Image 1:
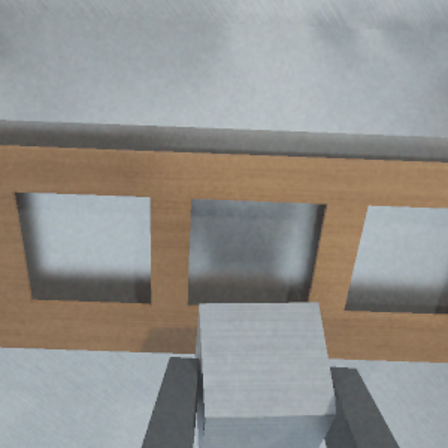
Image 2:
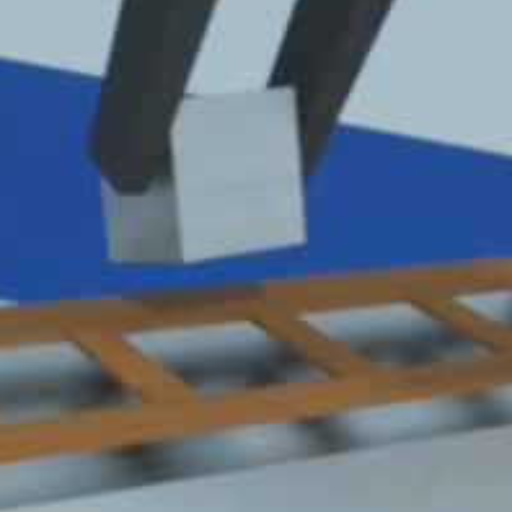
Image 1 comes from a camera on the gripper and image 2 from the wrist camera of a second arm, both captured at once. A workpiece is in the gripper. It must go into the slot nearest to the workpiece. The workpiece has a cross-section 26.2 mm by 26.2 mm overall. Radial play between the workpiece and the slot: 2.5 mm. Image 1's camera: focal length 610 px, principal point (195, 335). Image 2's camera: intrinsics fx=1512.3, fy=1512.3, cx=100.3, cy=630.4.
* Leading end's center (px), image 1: (252, 334)
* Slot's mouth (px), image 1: (253, 259)
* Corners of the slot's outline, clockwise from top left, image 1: (191, 198), (327, 204), (307, 313), (187, 308)
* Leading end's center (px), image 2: (205, 252)
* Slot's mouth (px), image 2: (226, 351)
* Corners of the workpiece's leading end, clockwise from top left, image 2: (109, 262), (225, 243), (305, 243), (183, 263)
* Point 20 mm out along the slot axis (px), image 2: (243, 246)
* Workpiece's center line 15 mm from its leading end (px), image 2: (197, 168)
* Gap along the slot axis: 15 mm
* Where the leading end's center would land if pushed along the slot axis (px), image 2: (194, 329)
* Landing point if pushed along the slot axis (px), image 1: (248, 297)
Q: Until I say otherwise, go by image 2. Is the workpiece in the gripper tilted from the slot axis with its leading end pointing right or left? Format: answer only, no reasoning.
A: Right
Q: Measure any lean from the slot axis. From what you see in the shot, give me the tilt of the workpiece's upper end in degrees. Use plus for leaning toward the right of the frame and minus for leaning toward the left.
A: -14°
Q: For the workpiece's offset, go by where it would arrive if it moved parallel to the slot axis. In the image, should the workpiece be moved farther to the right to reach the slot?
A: Yes
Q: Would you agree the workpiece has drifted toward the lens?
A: No
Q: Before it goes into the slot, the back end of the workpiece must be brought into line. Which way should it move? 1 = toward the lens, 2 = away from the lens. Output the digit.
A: 1
